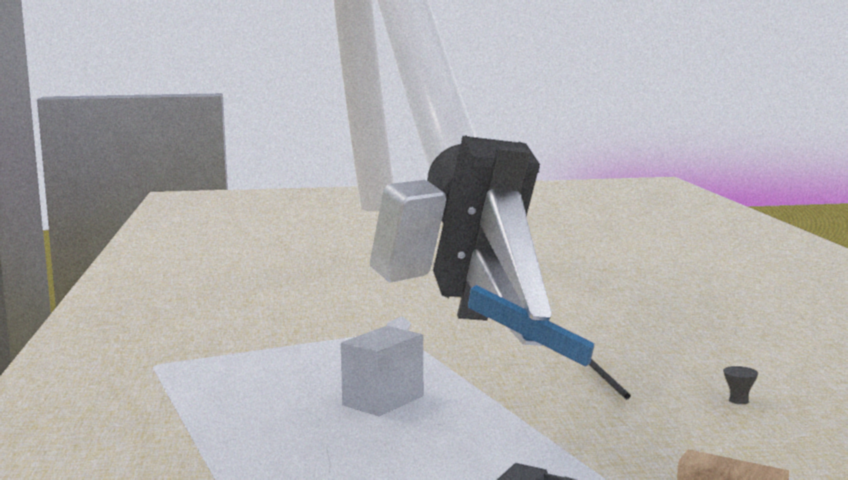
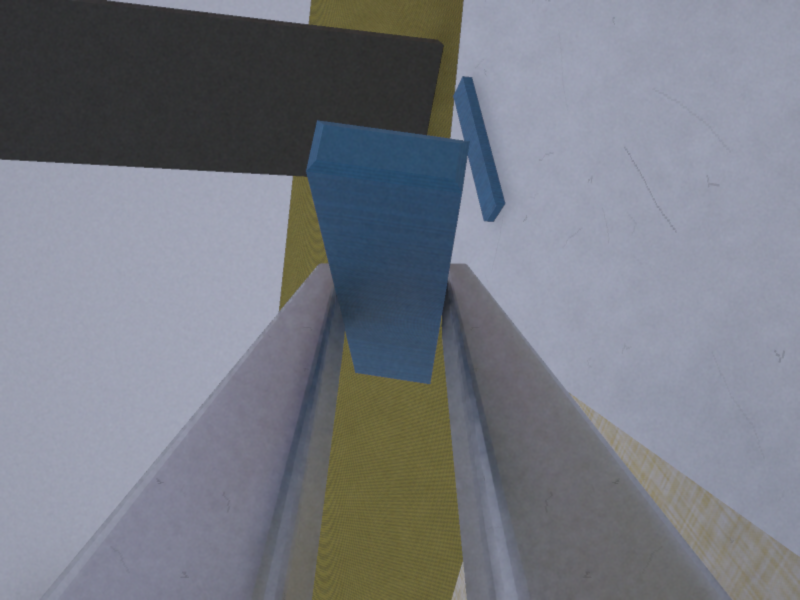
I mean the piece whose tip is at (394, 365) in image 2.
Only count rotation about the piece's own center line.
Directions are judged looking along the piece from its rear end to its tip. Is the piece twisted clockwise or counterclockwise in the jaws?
Clockwise
